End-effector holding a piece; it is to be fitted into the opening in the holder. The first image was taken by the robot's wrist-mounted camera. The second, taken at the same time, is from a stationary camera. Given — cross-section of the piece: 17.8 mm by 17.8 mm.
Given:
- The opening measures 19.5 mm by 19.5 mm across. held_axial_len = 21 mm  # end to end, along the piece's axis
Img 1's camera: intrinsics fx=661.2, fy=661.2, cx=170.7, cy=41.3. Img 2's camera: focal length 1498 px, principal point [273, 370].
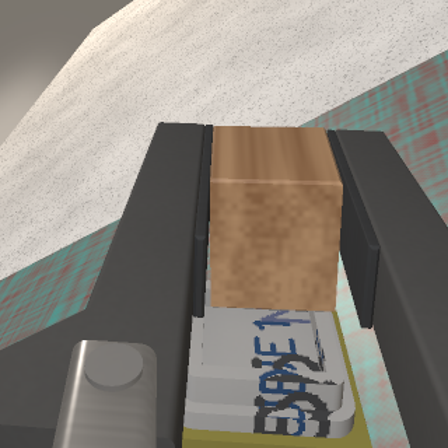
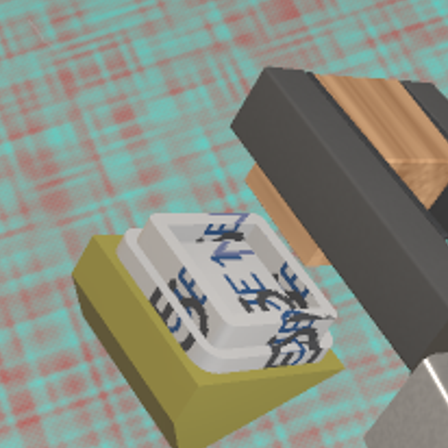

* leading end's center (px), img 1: [269, 272]
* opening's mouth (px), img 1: [260, 326]
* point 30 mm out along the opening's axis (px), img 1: [268, 166]
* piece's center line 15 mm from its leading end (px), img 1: [271, 187]
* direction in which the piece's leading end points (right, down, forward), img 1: [0.02, 0.95, 0.30]
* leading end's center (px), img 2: [316, 222]
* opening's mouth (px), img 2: [244, 266]
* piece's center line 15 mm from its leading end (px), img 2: [367, 148]
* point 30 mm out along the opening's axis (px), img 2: [340, 117]
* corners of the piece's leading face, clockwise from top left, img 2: [243, 181], [327, 181], [387, 263], [304, 268]
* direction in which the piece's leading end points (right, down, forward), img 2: [-0.48, 0.65, 0.59]
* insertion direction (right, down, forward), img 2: [-0.48, 0.69, 0.55]
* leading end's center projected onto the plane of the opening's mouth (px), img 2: [268, 295]
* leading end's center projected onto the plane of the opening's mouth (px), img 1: [264, 353]
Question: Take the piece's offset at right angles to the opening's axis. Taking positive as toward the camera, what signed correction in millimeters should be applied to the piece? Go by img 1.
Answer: -6.4 mm
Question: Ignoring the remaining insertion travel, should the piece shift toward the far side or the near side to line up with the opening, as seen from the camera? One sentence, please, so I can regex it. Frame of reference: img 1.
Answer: It should shift toward the far side.
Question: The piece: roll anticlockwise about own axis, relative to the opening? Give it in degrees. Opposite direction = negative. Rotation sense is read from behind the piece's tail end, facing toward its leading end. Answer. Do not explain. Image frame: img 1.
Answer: -1
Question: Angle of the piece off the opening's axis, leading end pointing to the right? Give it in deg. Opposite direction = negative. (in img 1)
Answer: 1
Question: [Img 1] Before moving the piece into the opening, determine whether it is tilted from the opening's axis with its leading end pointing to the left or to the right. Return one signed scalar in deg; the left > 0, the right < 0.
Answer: -1
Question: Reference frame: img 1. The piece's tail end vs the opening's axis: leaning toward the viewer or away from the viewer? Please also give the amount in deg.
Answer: toward, 3°
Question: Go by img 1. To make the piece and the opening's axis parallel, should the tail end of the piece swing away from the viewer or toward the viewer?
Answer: away
